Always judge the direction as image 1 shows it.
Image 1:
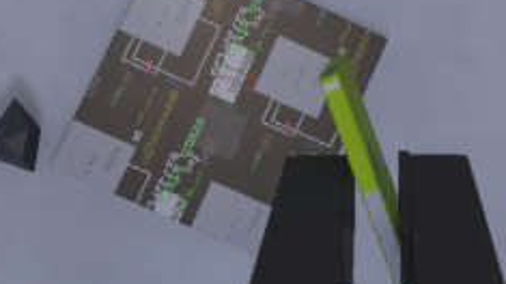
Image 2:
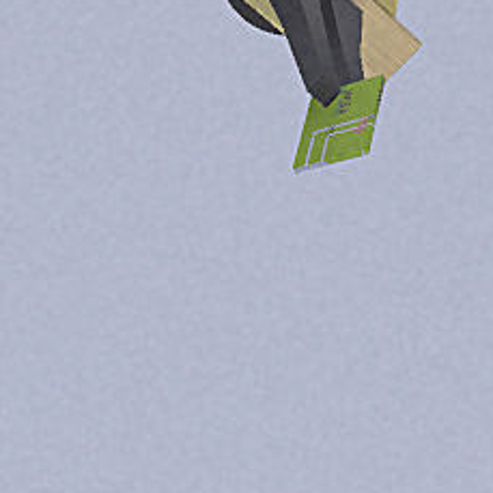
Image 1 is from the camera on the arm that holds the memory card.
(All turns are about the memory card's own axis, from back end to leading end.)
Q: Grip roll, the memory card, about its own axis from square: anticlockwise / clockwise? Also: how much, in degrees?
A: 21 deg anticlockwise
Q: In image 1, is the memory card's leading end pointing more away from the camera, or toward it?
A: Away
